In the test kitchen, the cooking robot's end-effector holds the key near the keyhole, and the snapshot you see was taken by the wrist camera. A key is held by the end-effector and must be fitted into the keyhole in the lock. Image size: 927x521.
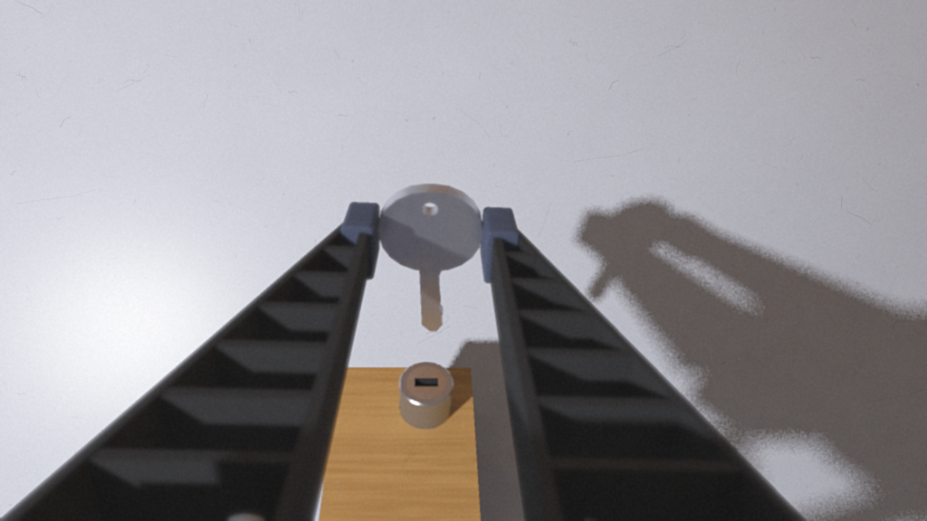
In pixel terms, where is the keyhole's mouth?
(426, 382)

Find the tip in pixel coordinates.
(433, 328)

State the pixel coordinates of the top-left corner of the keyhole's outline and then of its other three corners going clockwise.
(414, 377), (438, 378), (438, 386), (414, 386)

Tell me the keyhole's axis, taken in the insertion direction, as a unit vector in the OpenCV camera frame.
[-0.06, 0.74, 0.67]

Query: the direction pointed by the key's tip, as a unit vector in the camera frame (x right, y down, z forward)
[-0.01, 0.74, 0.67]

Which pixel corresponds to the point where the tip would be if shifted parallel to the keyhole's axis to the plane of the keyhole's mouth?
(431, 372)

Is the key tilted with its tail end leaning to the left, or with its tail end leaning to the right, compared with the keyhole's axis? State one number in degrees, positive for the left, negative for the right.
+3

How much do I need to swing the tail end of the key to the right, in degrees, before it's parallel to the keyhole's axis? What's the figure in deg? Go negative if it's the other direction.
+3

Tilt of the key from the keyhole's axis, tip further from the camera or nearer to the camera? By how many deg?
0°

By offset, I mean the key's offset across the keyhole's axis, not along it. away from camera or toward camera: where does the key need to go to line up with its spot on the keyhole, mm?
toward camera, 3.9 mm

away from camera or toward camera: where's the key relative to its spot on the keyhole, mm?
away from camera, 3.9 mm
